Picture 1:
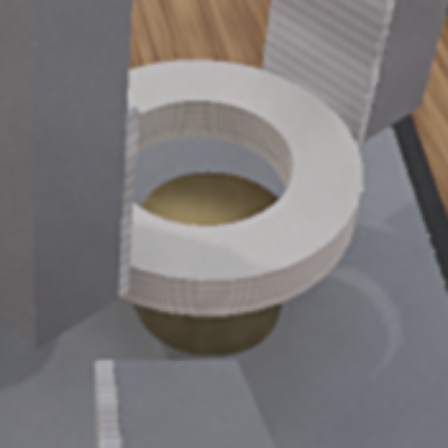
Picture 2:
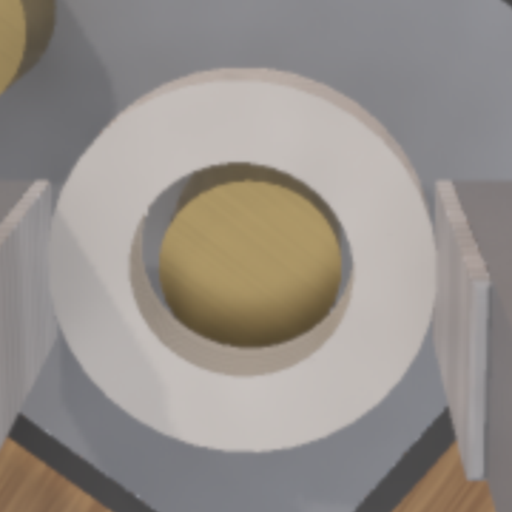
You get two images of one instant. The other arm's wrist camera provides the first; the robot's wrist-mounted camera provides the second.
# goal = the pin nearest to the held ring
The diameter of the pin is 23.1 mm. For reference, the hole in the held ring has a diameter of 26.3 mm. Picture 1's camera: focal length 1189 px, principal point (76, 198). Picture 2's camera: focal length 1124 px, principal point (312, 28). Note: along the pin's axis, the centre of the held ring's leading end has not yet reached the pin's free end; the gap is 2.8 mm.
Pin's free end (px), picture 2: (250, 269)
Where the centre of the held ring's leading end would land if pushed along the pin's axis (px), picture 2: (248, 240)
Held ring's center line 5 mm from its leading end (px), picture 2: (243, 263)
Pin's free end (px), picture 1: (216, 224)
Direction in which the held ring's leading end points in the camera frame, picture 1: [0.02, 0.71, 0.71]
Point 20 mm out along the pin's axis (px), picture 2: (239, 339)

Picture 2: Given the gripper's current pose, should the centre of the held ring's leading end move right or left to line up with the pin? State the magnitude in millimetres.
Right, 0.7 mm

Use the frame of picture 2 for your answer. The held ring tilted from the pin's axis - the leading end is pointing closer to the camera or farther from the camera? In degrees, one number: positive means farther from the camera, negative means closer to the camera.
0

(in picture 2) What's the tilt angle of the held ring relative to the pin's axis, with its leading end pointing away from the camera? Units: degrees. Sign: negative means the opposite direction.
0
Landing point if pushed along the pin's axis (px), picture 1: (197, 210)
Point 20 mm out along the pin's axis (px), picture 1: (229, 118)
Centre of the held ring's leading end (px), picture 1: (198, 196)

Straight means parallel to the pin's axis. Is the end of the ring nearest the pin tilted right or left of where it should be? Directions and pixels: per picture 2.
right

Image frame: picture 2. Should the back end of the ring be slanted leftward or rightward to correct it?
It should be slanted rightward.
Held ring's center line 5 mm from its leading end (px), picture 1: (200, 172)
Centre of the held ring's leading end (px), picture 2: (247, 248)

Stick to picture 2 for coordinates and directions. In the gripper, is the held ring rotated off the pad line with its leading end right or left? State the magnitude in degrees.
Right, 3 deg

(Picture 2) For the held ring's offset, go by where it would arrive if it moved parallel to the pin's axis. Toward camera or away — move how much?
3.8 mm away from the camera.

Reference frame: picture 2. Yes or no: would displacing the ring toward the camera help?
No
